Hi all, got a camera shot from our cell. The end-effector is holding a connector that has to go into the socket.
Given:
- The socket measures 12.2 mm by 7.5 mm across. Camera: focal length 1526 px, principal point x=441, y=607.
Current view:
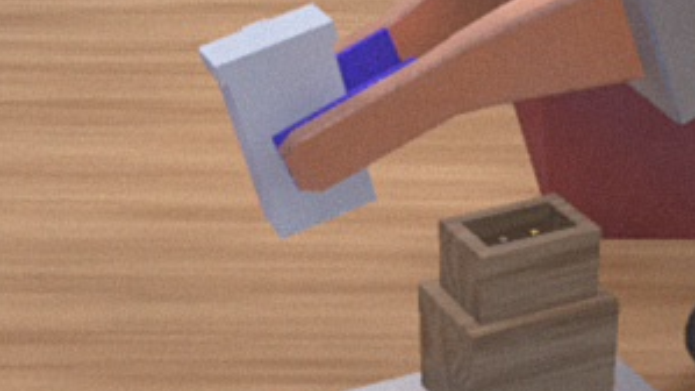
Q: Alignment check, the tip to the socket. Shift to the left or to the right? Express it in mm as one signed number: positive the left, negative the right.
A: -23
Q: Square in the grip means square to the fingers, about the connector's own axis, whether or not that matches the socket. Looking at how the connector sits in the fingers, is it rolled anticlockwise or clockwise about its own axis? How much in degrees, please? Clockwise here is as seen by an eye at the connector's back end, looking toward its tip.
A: 2 deg anticlockwise
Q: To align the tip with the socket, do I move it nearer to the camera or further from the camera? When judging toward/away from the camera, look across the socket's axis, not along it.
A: further
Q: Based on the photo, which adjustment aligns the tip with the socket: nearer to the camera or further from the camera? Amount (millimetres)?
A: 12 mm further
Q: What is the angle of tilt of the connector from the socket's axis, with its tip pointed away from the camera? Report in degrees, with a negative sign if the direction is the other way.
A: 1
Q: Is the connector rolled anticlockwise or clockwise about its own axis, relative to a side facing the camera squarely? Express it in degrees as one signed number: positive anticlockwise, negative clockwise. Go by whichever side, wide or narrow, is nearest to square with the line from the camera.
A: 11
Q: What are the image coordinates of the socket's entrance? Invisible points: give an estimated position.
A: x=519, y=224
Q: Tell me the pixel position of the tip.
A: x=320, y=209
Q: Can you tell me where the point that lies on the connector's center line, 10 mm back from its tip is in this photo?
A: x=293, y=124
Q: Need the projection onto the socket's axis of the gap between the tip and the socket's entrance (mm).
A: 8
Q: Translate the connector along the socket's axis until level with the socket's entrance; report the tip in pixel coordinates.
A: x=324, y=274
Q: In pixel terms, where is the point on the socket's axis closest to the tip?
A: x=520, y=161
